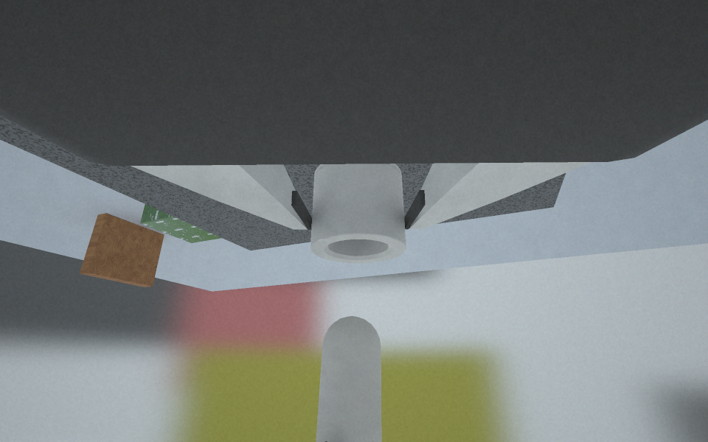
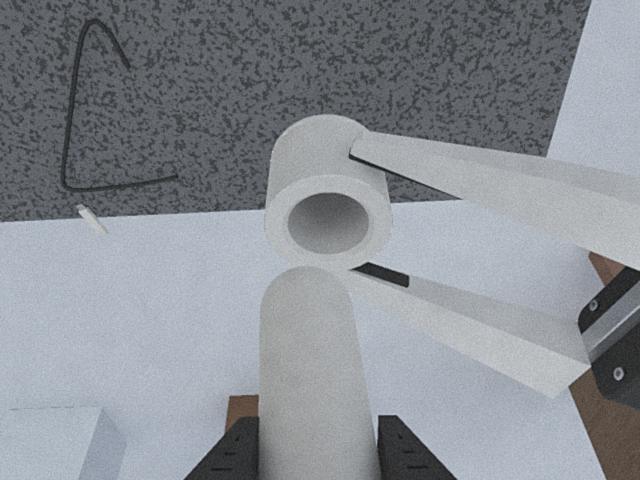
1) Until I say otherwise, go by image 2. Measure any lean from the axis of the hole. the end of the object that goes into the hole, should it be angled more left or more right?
right

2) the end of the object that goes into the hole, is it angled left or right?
left

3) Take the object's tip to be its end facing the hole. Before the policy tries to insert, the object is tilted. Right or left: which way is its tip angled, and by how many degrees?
Left, 4 degrees

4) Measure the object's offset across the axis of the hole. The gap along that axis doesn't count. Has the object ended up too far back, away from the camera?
No

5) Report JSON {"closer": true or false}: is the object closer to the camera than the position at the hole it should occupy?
{"closer": true}

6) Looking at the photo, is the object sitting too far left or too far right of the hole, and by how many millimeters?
Too far left, 7.9 mm

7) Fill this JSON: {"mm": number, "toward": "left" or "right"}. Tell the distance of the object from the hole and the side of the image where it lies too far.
{"mm": 7.9, "toward": "left"}

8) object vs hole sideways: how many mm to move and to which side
7.9 mm, right
